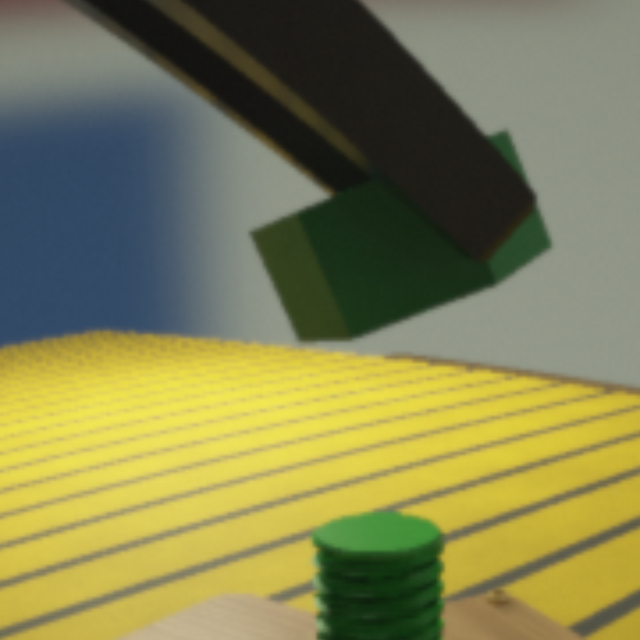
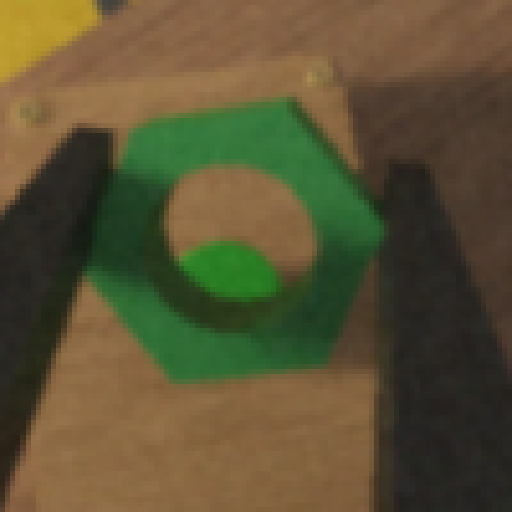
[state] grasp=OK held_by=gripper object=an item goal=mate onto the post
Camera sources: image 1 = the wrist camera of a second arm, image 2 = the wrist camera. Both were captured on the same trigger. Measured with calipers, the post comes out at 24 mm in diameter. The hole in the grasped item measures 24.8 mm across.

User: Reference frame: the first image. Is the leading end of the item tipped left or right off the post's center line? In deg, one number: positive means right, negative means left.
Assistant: 21
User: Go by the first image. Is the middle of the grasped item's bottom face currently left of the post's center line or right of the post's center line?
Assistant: right
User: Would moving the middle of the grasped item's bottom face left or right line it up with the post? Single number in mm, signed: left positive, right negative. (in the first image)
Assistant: 9
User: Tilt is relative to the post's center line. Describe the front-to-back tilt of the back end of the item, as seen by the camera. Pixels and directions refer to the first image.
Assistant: Leaning toward the camera
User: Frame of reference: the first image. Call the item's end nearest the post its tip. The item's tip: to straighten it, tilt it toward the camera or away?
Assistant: Toward, by 3°.
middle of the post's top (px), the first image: [377, 530]
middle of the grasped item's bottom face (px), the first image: [424, 294]
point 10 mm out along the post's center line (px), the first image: [376, 475]
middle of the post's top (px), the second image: [223, 297]
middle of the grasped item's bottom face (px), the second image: [243, 224]
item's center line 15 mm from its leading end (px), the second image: [233, 243]
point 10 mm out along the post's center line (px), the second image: [221, 291]
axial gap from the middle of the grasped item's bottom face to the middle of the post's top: 41 mm
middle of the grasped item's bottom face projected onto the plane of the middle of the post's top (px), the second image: [250, 260]
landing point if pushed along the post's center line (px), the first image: [427, 534]
